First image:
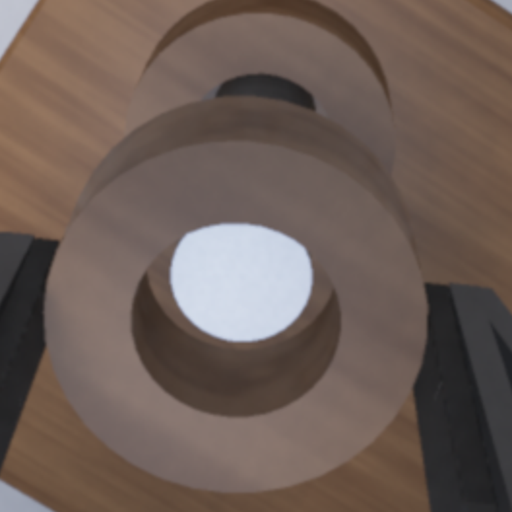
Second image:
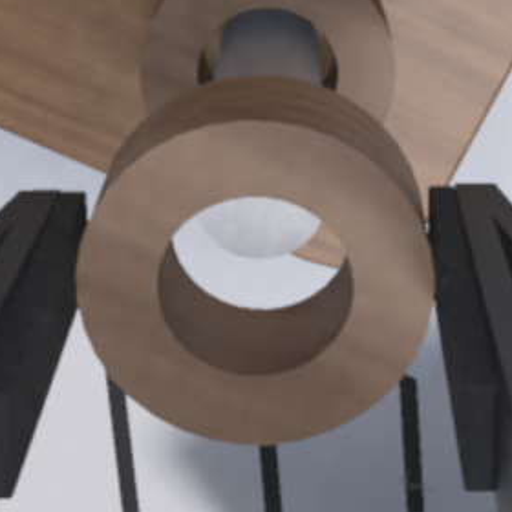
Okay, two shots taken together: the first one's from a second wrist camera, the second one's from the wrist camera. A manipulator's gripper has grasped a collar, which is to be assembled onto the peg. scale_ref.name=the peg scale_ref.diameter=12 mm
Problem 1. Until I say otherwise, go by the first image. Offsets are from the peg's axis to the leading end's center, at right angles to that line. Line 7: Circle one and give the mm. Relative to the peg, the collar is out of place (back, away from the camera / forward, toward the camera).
Forward, toward the camera, 2 mm
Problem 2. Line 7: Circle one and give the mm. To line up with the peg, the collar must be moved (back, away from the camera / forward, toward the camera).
Back, away from the camera, 2 mm
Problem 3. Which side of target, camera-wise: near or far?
Near.
